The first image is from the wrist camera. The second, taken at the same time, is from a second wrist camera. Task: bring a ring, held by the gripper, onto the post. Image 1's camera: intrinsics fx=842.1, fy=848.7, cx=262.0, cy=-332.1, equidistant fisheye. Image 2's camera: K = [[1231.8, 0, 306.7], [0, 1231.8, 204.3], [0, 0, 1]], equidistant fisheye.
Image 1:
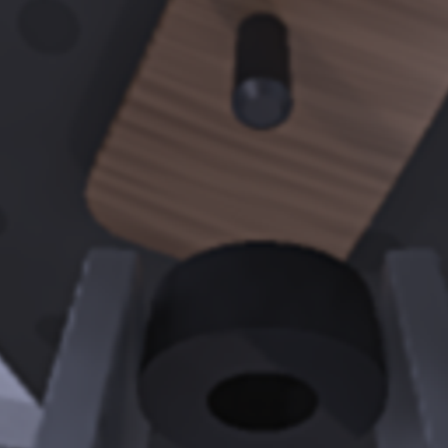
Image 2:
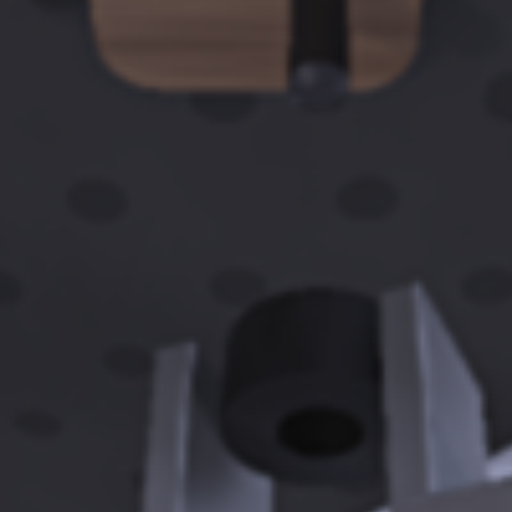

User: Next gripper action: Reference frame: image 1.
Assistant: Move the ring 1 mm farther from the camera. Then slide it straight on.
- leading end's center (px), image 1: (262, 315)
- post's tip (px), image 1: (262, 111)
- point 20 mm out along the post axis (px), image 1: (261, 191)
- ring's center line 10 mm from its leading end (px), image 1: (262, 388)
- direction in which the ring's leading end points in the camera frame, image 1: [0.00, -0.05, 1.00]
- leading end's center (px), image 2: (321, 349)
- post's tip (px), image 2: (319, 96)
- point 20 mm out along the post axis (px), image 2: (319, 200)
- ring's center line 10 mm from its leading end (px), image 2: (320, 419)
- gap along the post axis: 43 mm
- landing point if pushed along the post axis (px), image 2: (320, 99)
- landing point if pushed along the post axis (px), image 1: (262, 107)
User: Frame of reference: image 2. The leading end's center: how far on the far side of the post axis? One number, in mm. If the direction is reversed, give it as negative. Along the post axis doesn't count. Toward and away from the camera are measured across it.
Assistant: +1
